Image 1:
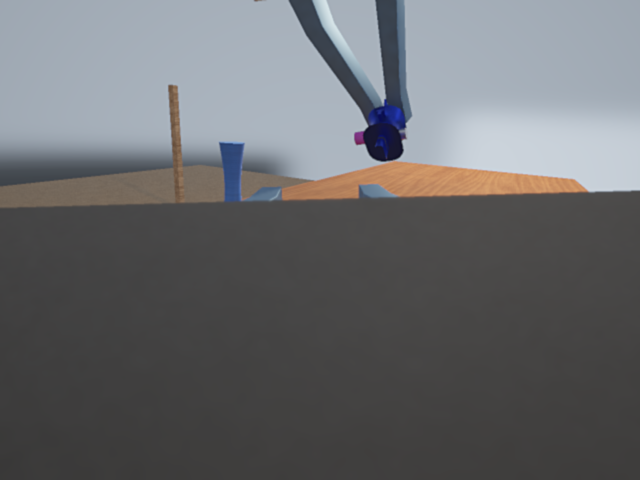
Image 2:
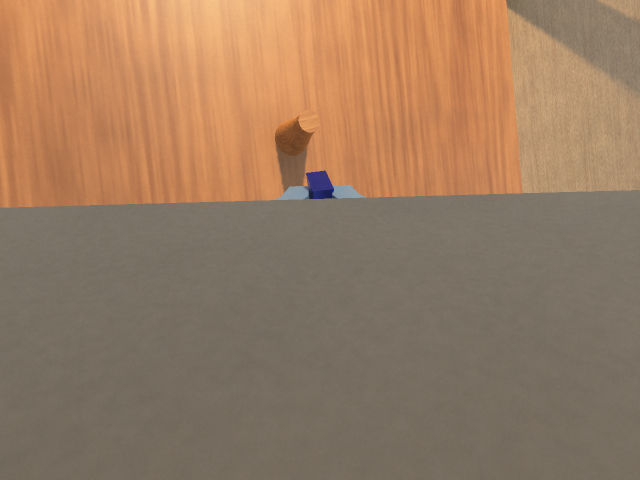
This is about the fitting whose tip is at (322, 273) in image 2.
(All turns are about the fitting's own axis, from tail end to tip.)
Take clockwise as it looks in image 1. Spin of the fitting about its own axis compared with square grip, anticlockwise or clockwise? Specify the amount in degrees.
Clockwise, 11°
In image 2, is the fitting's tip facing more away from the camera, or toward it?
Away
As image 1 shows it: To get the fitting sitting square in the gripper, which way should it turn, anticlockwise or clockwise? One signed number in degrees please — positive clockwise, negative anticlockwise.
-11
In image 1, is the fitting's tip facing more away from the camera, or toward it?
Toward
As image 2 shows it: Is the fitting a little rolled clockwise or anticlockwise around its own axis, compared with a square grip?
Anticlockwise
